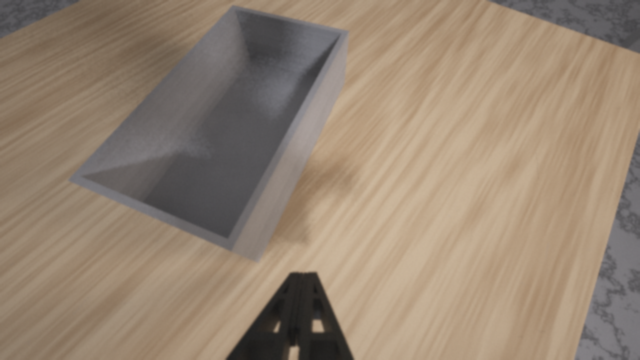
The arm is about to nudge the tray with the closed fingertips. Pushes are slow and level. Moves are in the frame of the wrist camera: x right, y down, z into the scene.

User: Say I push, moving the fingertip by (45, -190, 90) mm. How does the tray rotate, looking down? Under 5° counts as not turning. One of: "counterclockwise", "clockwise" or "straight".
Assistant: straight
